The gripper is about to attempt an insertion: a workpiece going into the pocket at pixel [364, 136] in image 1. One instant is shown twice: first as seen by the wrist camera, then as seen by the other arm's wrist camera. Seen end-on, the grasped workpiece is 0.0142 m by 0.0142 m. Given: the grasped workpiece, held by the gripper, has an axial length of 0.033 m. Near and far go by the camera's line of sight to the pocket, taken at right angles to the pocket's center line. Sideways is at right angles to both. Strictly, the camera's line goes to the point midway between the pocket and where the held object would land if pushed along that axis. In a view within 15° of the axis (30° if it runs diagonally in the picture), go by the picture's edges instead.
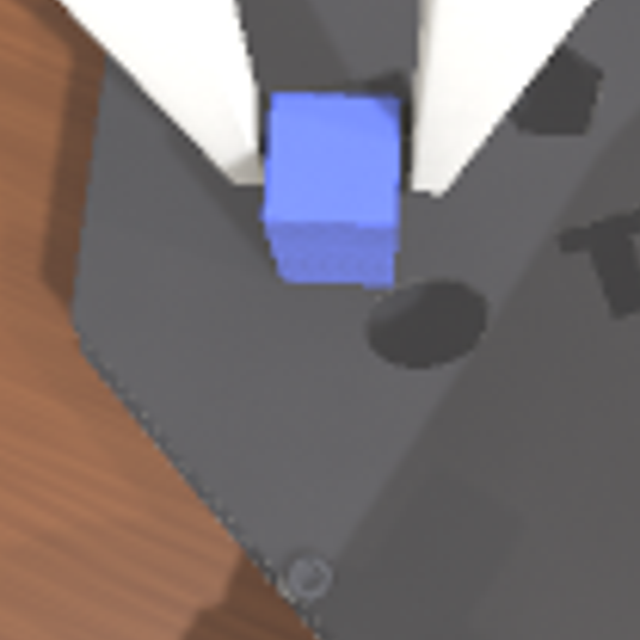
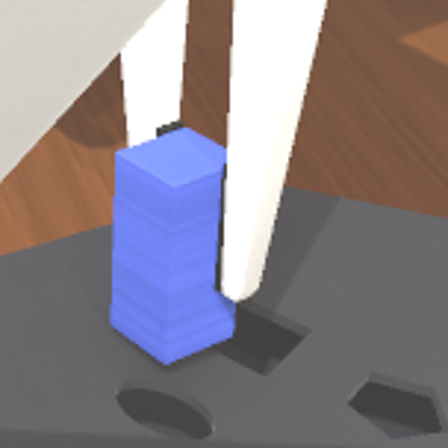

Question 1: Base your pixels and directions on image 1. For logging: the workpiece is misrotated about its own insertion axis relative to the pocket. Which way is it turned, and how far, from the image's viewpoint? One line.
clockwise 21 degrees
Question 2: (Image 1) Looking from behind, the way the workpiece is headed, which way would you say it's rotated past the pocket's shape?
Clockwise.
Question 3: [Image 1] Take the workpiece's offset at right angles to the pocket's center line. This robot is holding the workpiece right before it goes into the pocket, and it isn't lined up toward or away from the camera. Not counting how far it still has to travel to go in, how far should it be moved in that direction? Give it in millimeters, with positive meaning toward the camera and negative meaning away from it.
-14.5 mm
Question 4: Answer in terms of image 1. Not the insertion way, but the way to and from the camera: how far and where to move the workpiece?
14.5 mm farther from the camera
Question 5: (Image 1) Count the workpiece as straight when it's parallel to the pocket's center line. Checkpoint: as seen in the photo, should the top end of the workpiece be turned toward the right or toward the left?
right
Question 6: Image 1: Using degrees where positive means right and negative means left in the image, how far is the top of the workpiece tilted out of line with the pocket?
-7°
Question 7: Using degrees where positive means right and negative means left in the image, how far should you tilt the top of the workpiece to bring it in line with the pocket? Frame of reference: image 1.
7°
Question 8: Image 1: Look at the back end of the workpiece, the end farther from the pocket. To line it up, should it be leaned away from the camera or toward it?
Away
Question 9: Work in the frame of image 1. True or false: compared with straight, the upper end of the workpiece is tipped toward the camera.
True
